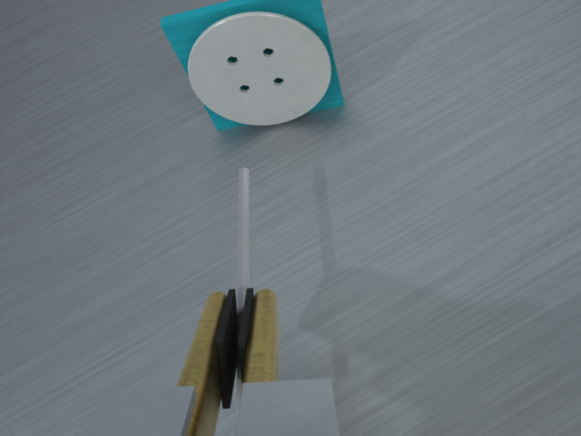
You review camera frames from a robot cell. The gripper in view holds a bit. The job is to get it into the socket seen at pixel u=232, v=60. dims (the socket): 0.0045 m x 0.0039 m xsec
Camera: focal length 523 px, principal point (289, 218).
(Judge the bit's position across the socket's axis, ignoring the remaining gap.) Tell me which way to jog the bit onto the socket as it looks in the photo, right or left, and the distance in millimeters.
Left, 5.5 millimeters
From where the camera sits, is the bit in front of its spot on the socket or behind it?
behind
